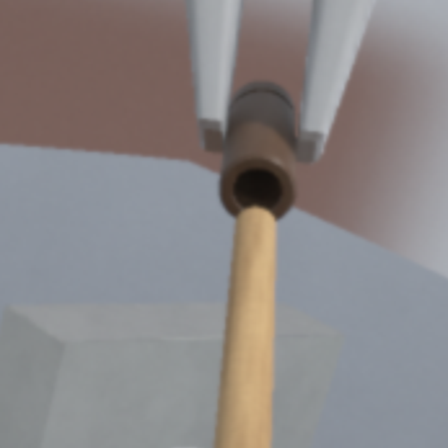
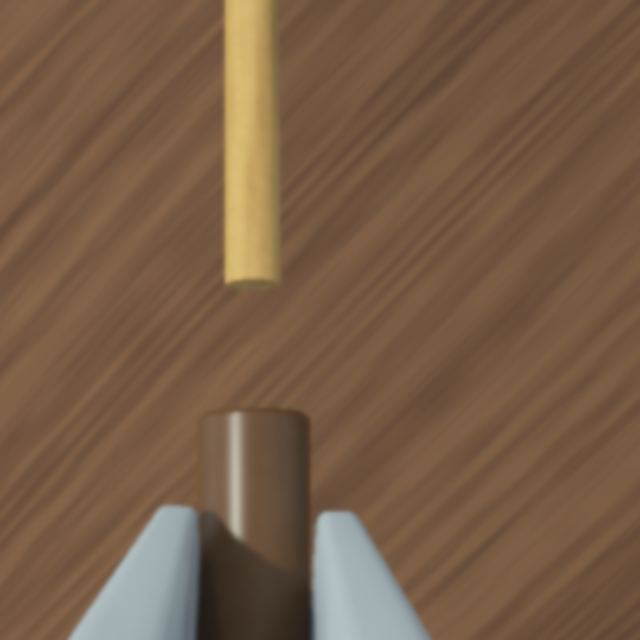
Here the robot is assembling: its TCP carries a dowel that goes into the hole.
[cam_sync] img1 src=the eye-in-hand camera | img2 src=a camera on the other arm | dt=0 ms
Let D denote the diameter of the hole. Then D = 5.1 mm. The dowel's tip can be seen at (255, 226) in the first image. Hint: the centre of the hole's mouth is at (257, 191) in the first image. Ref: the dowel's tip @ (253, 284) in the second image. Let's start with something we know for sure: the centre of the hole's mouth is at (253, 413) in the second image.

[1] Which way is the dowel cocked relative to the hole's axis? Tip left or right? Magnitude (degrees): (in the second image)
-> 0.0 degrees

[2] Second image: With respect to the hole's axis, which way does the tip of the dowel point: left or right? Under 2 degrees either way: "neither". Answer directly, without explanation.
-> neither
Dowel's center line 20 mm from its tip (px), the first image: (250, 319)
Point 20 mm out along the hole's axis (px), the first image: (252, 271)
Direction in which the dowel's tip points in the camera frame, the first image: [0.05, -0.58, 0.81]
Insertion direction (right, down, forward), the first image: [0.05, -0.58, 0.81]
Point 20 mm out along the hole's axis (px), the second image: (252, 151)
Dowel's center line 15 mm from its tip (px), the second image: (252, 96)
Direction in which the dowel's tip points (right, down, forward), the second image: [0.00, 1.00, 0.03]
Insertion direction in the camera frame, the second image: [0.00, 1.00, 0.03]
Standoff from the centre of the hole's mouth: 10 mm
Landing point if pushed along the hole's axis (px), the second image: (253, 413)
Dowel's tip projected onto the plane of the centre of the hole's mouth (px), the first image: (257, 191)

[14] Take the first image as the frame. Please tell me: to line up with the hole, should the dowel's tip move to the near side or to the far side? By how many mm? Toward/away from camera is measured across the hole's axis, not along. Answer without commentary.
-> 0 mm
